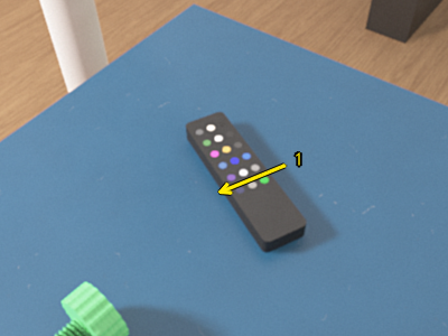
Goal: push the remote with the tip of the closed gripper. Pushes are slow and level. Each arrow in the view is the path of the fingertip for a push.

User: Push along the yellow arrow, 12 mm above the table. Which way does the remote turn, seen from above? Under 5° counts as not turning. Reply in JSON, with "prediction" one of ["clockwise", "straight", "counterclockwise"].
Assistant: {"prediction": "clockwise"}
